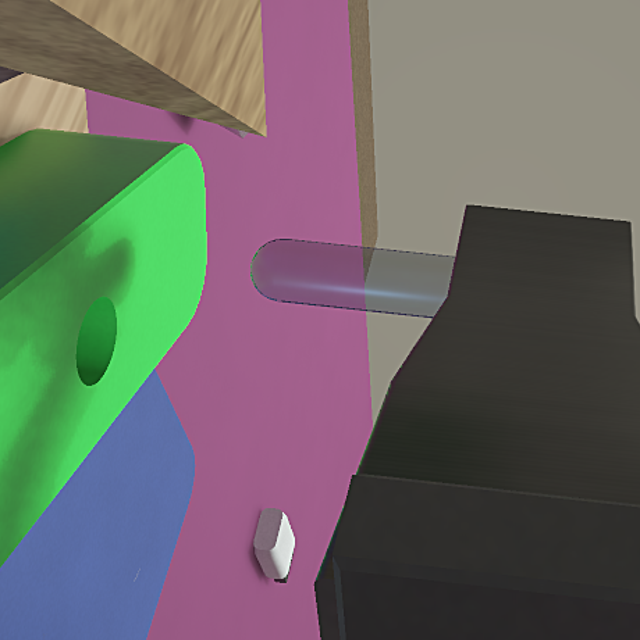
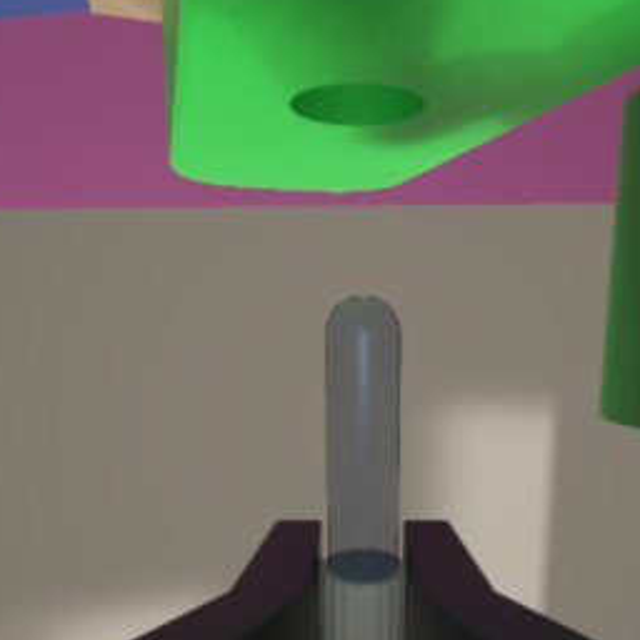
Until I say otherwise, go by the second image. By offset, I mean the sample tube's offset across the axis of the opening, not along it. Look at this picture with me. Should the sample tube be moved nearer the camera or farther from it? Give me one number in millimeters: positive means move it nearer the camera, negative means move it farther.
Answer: +15.6 mm
